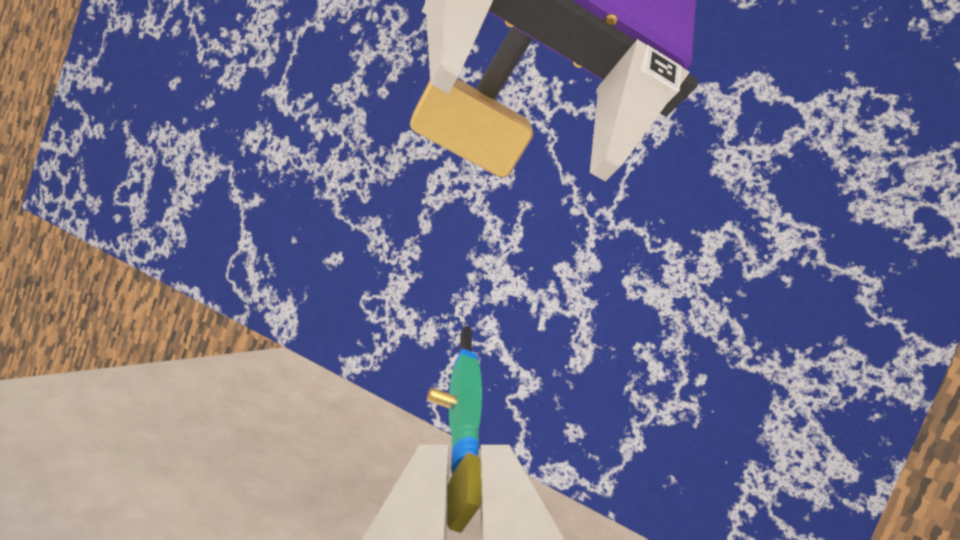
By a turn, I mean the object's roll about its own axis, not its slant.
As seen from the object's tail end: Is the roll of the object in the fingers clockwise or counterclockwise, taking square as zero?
Clockwise
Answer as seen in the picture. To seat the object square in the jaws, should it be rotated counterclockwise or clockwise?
Counterclockwise
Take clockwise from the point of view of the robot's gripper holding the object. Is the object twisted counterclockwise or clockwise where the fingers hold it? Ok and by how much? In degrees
Clockwise, 25.2°
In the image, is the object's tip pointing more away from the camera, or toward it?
Away
